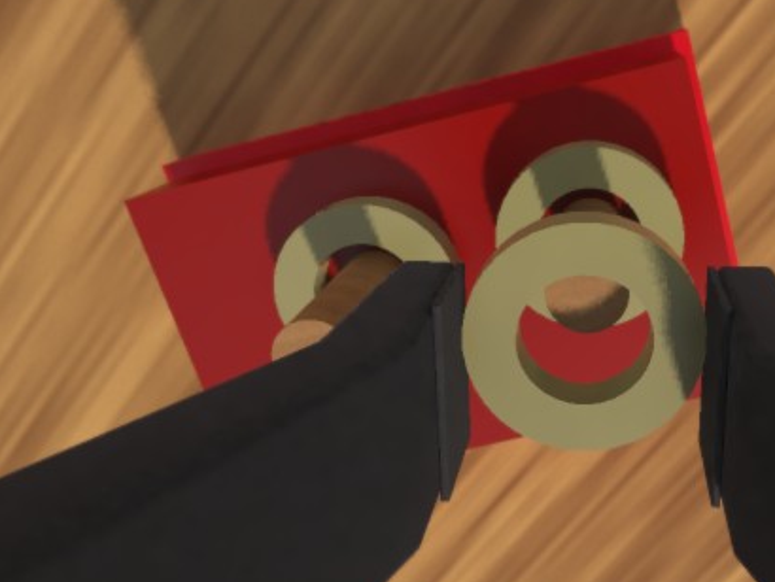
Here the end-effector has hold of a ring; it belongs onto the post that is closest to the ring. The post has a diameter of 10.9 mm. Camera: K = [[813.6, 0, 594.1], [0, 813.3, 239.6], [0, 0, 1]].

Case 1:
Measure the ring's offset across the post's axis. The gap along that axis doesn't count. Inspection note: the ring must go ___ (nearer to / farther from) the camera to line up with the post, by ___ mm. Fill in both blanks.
Nearer to, 3.7 mm
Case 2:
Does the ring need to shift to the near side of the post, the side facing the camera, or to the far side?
near
